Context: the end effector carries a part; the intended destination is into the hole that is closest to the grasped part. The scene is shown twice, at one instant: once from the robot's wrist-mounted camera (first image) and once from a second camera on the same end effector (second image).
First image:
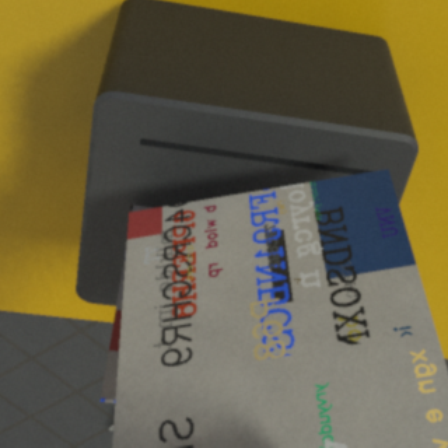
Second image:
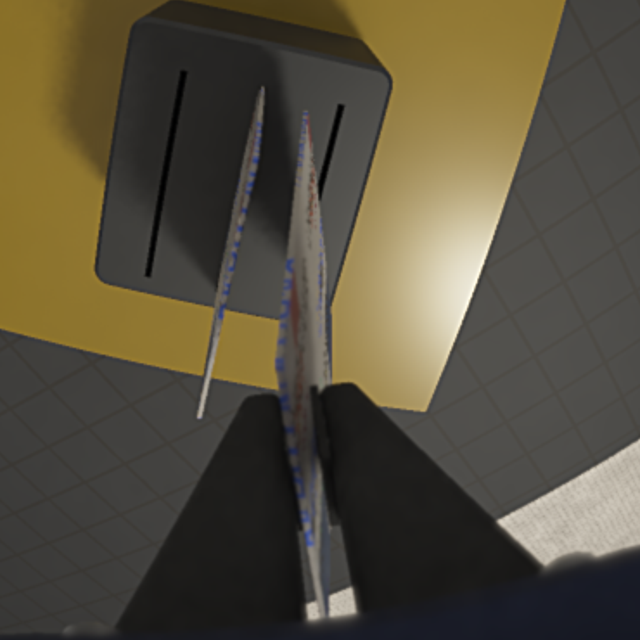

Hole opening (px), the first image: [266, 159]
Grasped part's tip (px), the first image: [259, 191]
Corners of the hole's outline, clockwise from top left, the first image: [143, 138], [385, 172], [383, 178], [142, 145]
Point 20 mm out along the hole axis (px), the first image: [268, 219]
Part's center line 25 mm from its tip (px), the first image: [268, 285]
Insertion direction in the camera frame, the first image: [-0.04, -0.55, 0.83]
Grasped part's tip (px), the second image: [319, 223]
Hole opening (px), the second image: [314, 211]
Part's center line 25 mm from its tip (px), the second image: [317, 280]
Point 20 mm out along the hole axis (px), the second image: [318, 246]
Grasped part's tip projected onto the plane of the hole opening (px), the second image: [316, 204]
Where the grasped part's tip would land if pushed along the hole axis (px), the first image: [258, 157]
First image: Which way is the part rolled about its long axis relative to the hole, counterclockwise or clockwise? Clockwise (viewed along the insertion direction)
Counterclockwise
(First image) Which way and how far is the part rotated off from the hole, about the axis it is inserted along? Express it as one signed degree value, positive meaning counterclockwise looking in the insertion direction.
+20°
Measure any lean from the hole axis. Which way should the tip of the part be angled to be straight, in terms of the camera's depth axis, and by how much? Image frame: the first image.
Away from the camera, 4°
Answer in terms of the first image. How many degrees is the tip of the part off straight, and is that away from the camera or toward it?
4°, toward the camera
